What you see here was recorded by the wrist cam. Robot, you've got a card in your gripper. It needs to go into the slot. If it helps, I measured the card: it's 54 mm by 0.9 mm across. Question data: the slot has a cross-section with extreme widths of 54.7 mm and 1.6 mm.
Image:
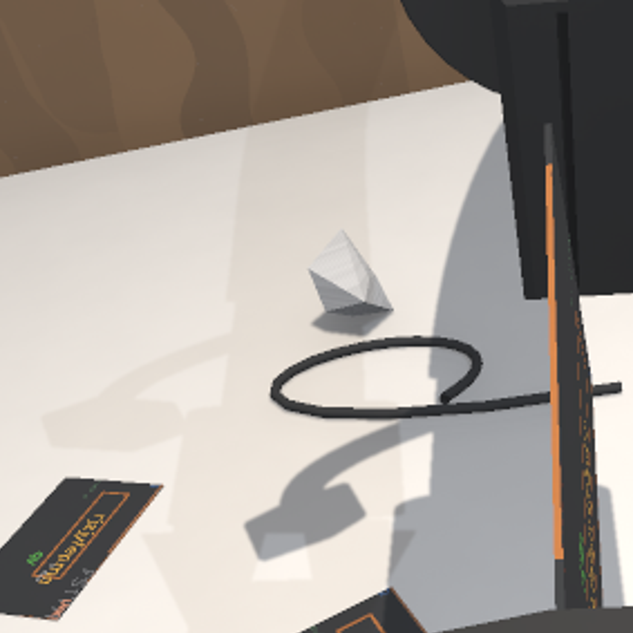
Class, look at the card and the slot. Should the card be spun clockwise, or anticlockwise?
clockwise
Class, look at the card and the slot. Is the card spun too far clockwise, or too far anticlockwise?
anticlockwise
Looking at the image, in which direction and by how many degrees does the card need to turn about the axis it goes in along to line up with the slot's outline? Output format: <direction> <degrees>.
clockwise 4.5
